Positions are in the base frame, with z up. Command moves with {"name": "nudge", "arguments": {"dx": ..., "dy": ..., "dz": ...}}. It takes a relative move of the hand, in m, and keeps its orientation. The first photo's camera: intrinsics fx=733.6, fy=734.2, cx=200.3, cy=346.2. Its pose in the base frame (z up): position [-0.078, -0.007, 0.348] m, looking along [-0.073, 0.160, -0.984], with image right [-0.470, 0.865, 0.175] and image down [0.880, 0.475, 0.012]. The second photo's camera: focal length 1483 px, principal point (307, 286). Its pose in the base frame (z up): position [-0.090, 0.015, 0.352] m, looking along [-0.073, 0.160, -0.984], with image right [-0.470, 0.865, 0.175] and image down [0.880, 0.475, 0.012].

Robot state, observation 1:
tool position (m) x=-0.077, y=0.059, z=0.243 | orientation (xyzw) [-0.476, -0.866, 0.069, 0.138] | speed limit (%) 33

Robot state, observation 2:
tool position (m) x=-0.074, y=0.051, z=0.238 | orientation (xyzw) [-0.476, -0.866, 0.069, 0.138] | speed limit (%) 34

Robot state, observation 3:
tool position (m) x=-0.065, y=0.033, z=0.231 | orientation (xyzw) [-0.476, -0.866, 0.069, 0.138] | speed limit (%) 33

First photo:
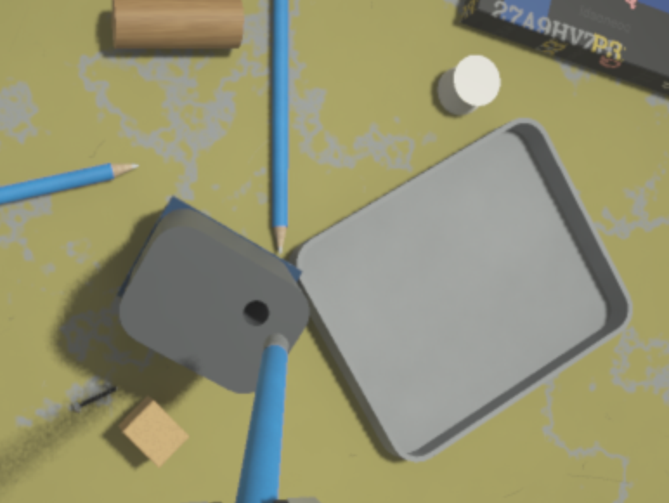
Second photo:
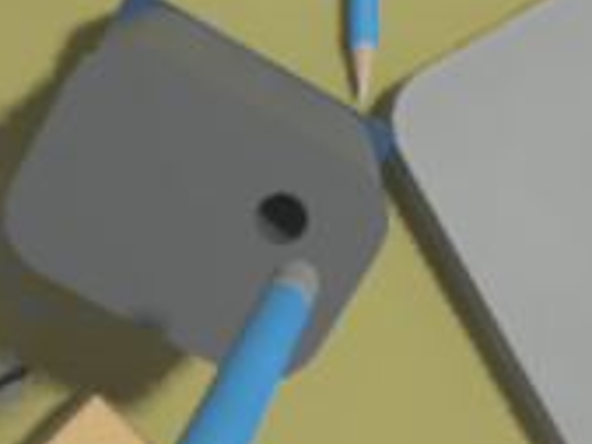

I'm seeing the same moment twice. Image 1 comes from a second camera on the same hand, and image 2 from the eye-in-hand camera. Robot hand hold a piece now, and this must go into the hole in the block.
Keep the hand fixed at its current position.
{"name": "nudge", "arguments": {"dx": 0.000, "dy": 0.000, "dz": 0.000}}
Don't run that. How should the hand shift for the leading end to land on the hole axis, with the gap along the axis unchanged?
{"name": "nudge", "arguments": {"dx": 0.003, "dy": -0.001, "dz": -0.001}}
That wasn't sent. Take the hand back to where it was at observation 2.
{"name": "nudge", "arguments": {"dx": -0.009, "dy": 0.018, "dz": 0.007}}
